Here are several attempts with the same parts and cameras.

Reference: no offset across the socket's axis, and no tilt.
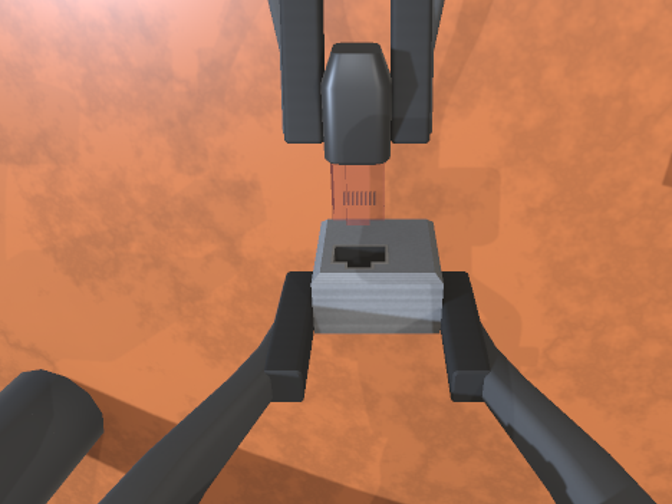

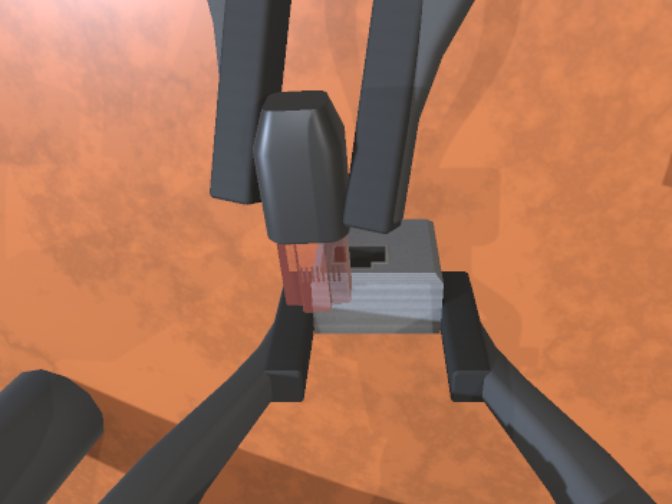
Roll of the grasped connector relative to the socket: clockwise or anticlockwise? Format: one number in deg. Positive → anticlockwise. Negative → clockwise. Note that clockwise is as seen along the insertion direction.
0
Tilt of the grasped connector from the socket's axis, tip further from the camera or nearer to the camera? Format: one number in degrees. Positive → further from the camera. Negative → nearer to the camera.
0
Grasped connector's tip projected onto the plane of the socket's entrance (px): [322, 335]
